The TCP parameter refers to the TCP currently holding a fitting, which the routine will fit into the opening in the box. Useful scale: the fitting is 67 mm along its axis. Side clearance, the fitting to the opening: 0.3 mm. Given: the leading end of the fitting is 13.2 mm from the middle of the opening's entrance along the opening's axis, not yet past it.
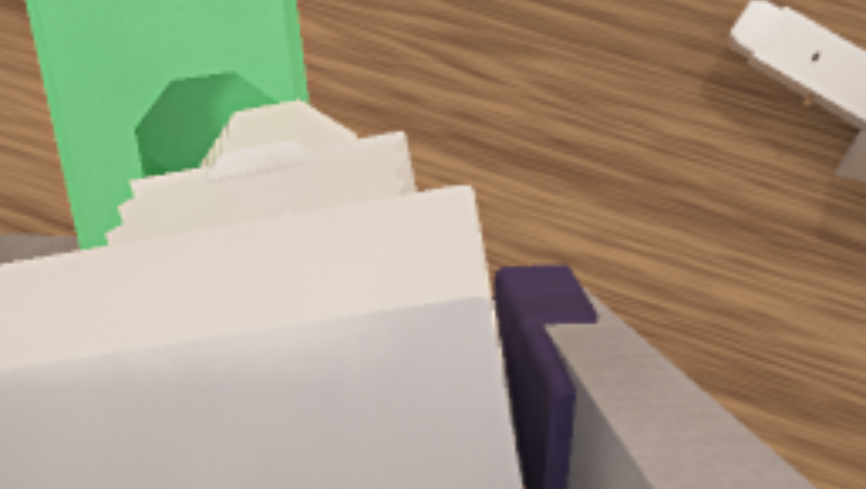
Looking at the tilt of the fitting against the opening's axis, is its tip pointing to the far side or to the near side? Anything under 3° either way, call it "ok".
ok
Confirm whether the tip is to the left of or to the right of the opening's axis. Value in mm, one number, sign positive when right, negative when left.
9.7
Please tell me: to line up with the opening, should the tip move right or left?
left
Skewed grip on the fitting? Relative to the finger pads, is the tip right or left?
right
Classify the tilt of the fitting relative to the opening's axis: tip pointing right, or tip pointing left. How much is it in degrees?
7.8° right
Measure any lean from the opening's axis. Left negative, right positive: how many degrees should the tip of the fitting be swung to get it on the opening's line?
-7.8°
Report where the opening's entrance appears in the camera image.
(214,147)
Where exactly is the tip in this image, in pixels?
(285,175)
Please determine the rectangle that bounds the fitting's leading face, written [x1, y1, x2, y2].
[209, 102, 362, 243]
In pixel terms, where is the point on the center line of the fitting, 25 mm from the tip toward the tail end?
(269,261)
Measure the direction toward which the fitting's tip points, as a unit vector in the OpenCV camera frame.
[0.10, -0.45, 0.89]
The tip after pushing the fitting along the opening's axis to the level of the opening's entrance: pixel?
(280,141)
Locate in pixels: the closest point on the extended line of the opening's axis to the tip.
(214,181)
